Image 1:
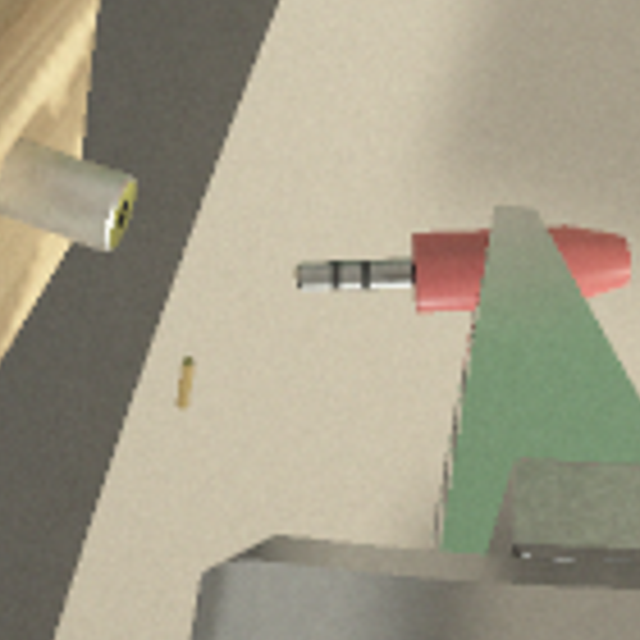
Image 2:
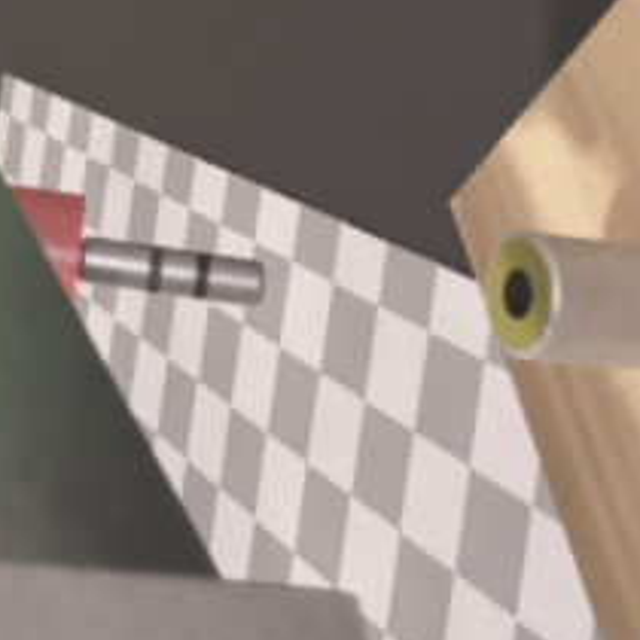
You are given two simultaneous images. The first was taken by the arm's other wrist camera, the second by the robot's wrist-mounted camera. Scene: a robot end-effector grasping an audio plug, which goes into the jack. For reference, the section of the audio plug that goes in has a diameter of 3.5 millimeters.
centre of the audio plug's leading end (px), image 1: [296, 277]
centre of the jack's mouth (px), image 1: [122, 214]
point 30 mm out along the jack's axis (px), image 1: [360, 289]
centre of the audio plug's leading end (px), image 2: [262, 284]
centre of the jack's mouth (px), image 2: [517, 294]
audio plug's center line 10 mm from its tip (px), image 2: [130, 265]
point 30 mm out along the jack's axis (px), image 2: [166, 258]
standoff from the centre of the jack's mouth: 2.24 cm
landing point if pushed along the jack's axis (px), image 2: [522, 310]
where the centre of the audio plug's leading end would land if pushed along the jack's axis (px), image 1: [118, 220]
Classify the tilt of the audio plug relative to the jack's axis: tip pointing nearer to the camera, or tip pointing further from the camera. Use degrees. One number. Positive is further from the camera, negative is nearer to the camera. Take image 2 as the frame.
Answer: -19
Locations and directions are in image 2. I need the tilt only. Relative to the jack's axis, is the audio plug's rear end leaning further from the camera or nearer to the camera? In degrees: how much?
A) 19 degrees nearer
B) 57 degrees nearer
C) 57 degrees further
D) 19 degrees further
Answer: D
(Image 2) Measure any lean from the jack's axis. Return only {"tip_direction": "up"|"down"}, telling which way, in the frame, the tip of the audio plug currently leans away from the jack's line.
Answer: {"tip_direction": "down"}
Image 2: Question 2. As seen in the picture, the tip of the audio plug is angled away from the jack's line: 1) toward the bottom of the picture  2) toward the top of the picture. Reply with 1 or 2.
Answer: 1
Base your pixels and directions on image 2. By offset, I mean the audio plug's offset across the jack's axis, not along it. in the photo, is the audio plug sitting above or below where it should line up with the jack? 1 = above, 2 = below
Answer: 2
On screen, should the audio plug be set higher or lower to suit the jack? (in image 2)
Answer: higher
